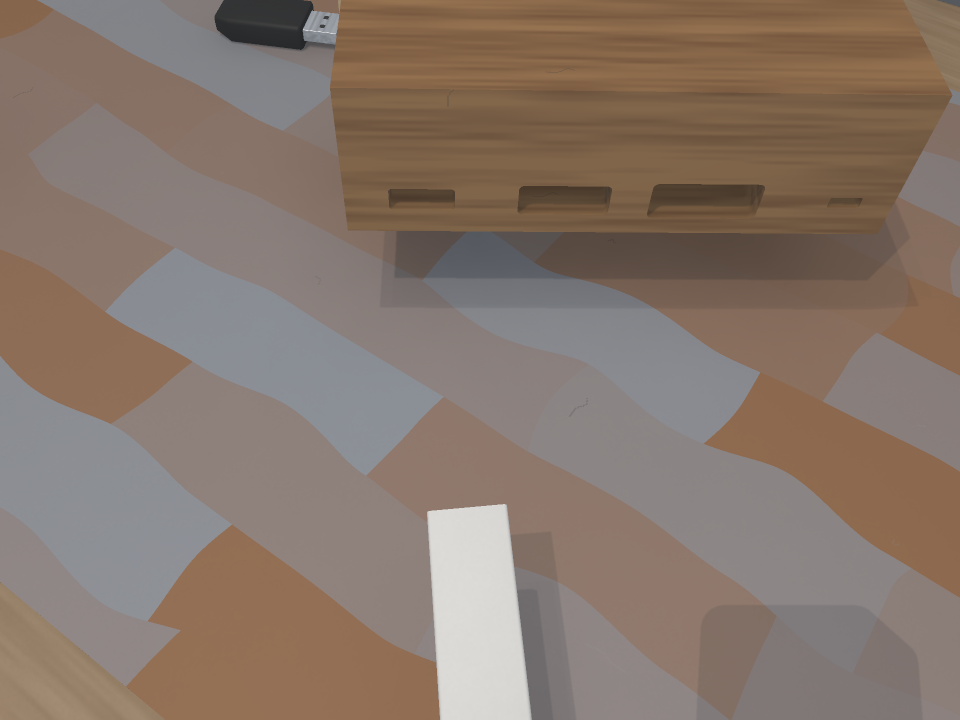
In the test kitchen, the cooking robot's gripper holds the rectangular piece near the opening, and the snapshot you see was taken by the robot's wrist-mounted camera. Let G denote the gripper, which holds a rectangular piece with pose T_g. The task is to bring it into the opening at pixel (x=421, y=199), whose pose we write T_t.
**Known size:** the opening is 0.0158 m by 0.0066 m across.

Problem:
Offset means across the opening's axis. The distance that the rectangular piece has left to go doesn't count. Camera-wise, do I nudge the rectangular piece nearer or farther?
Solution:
nearer
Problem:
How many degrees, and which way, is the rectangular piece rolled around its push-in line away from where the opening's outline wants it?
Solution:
3° counterclockwise.
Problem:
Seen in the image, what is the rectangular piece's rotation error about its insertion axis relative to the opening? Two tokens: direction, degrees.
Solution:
anticlockwise 3
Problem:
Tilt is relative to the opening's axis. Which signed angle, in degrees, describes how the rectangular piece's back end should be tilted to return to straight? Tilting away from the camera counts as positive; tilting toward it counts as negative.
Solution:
-2°
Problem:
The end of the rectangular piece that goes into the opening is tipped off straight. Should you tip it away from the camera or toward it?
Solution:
away
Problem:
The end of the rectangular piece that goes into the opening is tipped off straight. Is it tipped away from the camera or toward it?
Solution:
toward
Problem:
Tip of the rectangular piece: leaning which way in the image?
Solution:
Left
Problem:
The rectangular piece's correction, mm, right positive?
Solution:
-10.3 mm
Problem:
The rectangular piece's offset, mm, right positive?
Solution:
10.3 mm
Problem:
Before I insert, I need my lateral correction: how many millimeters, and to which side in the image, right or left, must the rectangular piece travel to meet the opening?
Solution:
10.3 mm, left
